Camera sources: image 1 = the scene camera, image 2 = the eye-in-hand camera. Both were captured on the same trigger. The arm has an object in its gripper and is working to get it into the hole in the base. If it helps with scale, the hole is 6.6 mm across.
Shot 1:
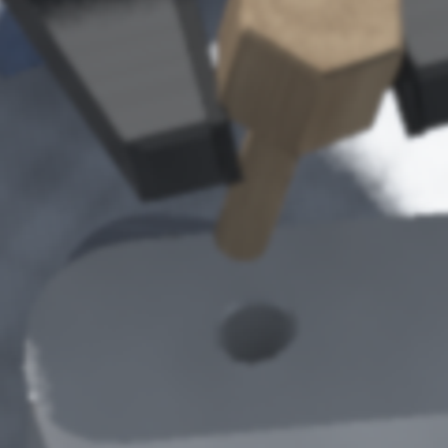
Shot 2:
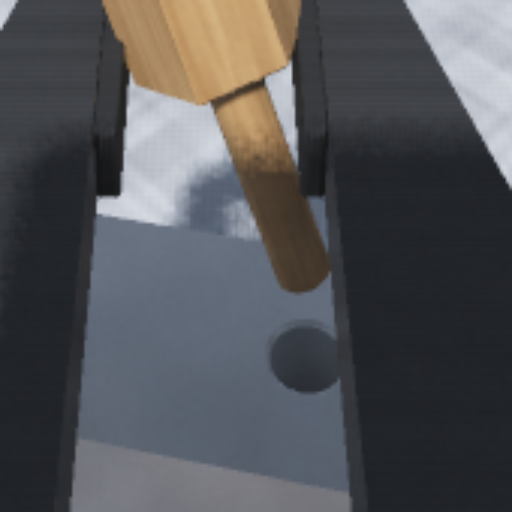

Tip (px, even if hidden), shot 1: (240, 241)
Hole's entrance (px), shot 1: (255, 329)
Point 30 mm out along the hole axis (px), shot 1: (199, 102)
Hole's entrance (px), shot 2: (307, 355)
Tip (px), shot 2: (305, 275)
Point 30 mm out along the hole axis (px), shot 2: (319, 106)
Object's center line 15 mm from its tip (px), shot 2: (252, 131)
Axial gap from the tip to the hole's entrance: 11 mm
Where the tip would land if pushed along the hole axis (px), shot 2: (301, 361)
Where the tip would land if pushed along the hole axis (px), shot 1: (259, 322)
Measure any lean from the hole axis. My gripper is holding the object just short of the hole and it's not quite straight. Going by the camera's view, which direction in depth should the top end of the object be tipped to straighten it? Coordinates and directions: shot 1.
Away from the camera
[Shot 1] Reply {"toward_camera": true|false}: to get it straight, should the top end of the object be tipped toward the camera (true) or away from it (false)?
{"toward_camera": false}
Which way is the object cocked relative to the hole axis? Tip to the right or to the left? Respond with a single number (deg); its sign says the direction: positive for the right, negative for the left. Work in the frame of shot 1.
-18
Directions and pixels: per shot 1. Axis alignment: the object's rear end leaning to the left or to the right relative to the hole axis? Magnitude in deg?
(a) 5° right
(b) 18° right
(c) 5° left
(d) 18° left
b
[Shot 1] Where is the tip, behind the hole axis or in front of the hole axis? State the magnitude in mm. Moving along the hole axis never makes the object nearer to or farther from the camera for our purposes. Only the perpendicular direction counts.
Behind, 1 mm
